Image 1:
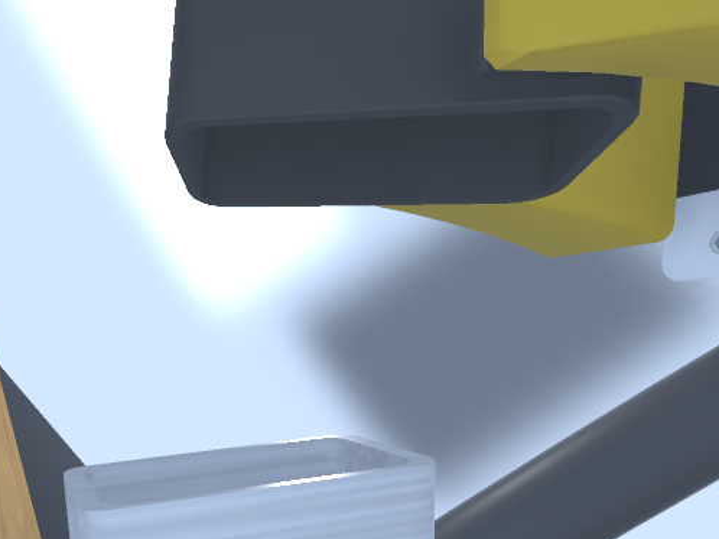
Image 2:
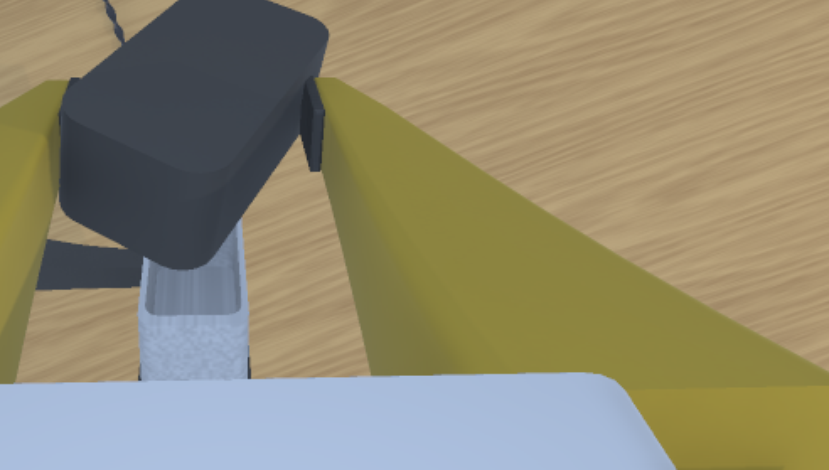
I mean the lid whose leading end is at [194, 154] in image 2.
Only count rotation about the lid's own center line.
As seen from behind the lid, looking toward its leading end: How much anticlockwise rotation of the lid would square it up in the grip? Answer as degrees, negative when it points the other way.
29
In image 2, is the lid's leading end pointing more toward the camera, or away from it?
away
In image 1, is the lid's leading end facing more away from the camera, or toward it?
toward
